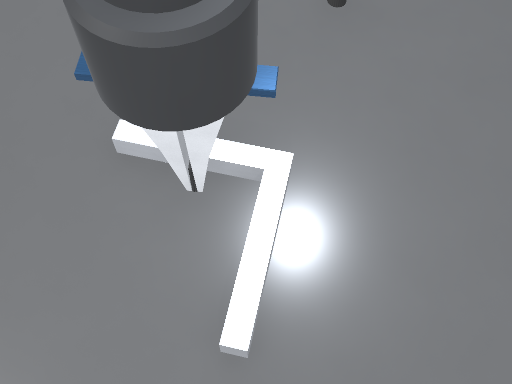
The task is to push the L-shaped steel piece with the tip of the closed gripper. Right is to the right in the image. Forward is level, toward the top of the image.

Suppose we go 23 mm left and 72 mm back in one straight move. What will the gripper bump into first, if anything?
Nothing
